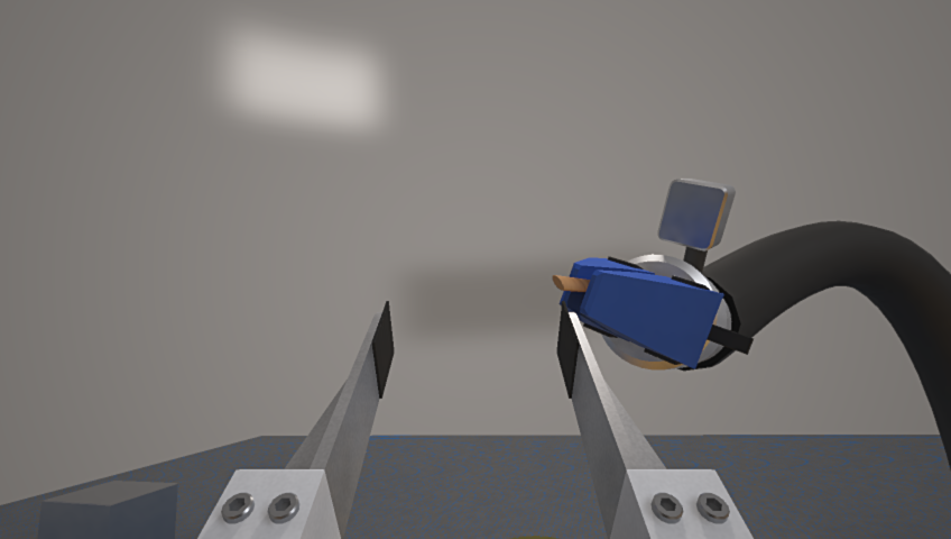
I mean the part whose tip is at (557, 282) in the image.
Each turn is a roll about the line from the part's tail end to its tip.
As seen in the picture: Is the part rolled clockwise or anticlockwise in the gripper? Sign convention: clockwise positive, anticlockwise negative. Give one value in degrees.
31.9
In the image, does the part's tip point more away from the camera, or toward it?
toward
